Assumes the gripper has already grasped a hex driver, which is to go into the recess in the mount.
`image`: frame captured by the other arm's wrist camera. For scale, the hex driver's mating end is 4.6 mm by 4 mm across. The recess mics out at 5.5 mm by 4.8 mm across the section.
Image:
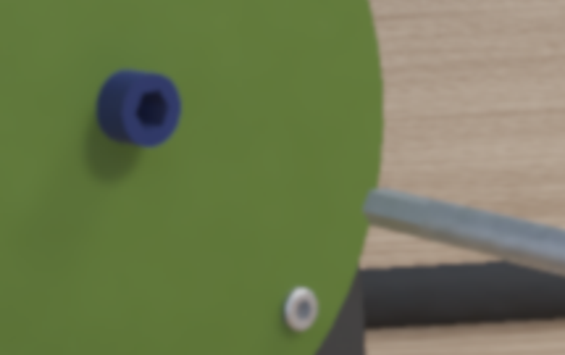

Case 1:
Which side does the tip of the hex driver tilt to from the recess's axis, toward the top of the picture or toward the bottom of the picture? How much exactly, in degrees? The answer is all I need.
2.2 deg up
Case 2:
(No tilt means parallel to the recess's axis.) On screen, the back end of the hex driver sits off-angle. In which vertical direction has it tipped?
Down
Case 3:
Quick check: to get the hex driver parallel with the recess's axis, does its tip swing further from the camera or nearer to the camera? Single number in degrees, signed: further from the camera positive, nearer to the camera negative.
-3.1
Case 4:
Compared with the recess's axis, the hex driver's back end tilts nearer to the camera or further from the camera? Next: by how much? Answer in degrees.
3.1 deg nearer
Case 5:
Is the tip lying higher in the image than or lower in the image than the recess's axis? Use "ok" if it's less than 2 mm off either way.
Lower
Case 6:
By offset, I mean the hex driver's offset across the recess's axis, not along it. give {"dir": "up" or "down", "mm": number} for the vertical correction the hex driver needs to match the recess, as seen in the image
{"dir": "up", "mm": 6.9}
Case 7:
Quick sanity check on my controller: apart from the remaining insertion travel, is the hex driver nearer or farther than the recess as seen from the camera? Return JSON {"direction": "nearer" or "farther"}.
{"direction": "farther"}
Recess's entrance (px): (152, 110)
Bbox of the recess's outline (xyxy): [135, 90, 168, 130]
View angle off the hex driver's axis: 41.2 deg
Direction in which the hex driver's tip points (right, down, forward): [-0.60, -0.04, 0.80]
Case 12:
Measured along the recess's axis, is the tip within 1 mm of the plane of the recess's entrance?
No
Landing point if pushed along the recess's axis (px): (156, 167)
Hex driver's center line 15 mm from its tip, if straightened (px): (471, 223)
